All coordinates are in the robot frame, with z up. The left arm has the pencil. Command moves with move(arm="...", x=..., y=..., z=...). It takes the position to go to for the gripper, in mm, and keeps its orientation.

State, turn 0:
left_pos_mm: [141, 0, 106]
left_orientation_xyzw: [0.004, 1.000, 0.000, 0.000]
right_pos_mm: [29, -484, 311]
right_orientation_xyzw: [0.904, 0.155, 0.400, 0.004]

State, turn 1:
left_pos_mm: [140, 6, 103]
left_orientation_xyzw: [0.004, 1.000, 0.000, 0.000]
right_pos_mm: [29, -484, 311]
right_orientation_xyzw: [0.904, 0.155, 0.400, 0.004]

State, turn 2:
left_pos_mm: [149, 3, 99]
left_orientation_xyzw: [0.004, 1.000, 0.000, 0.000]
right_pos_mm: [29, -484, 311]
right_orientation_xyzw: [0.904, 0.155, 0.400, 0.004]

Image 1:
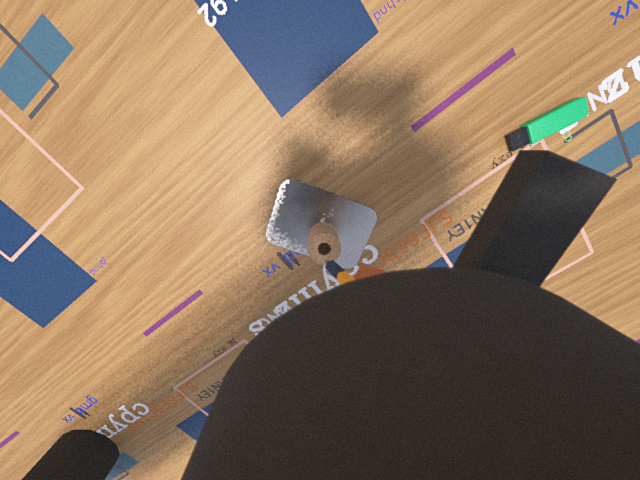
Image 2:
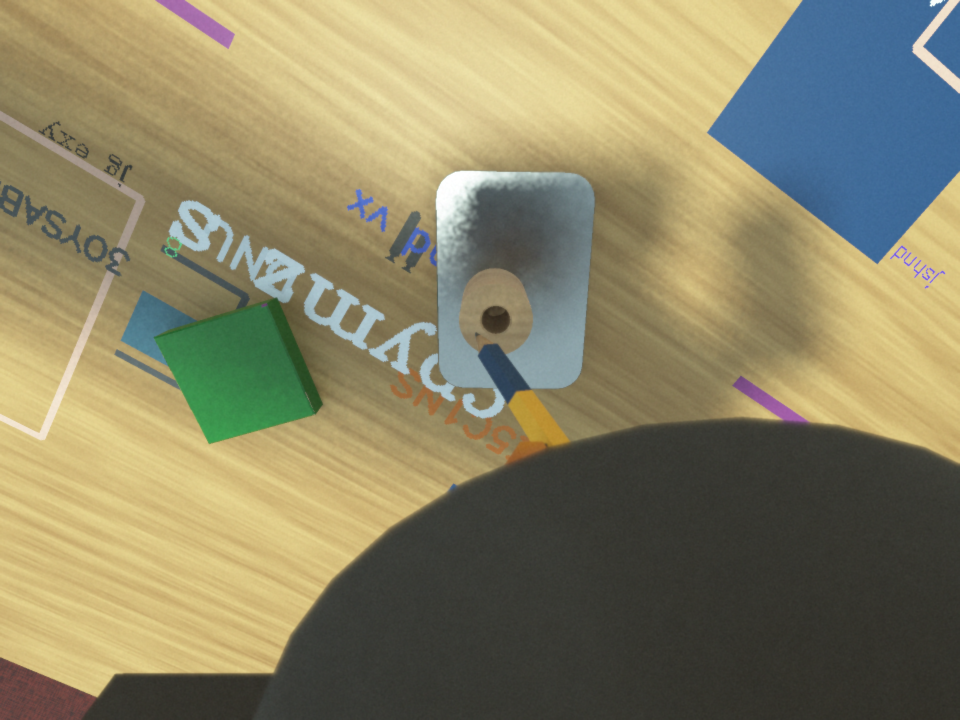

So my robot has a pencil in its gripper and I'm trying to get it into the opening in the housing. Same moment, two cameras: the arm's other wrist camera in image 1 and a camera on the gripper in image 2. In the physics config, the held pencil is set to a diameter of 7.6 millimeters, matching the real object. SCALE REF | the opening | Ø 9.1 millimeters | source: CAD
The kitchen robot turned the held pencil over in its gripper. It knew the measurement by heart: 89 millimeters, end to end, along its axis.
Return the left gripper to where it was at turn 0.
move(arm="left", x=141, y=0, z=106)
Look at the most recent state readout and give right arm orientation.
[0.904, 0.155, 0.400, 0.004]
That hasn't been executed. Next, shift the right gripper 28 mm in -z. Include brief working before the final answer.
Now at [29, -484, 311]
Move by [0, 0, -28]
x: 29 + 0 = 29
y: -484 + 0 = -484
z: 311 - 28 = 283
Answer: move(arm="right", x=29, y=-484, z=283)
